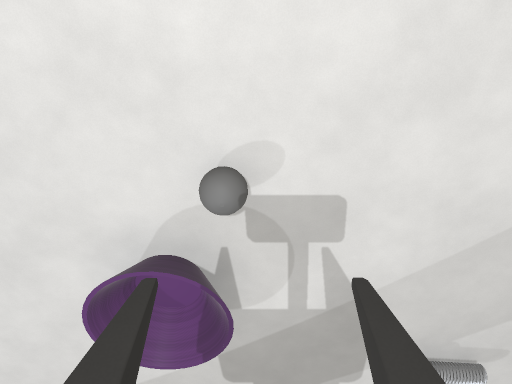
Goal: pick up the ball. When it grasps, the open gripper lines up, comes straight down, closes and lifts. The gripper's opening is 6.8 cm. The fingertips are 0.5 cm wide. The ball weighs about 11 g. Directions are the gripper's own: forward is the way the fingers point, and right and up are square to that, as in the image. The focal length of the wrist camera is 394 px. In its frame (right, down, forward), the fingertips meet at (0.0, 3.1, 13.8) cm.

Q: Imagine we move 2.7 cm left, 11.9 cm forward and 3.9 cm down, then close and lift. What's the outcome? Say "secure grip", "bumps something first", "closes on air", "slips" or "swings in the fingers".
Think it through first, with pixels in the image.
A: Open fingertips: (162, 189) and (266, 189)
Their height above the table: 1.7 cm
Way in: clear.
The fingers overlap it by 1.5 cm from their tips.
Width at the pads: 3.2 cm
Once gripped, the pads press on it about 5° from head-on.
Weight: about 11 g
Center of mass: (223, 190), 0.2 cm horizontally from the middle of where it's gripped
The pads can hold that.
Answer: secure grip

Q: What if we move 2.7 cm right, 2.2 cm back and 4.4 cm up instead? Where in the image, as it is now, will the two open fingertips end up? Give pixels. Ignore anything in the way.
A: (223, 220) and (505, 220)

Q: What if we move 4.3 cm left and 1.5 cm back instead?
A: (11, 315) and (225, 315)
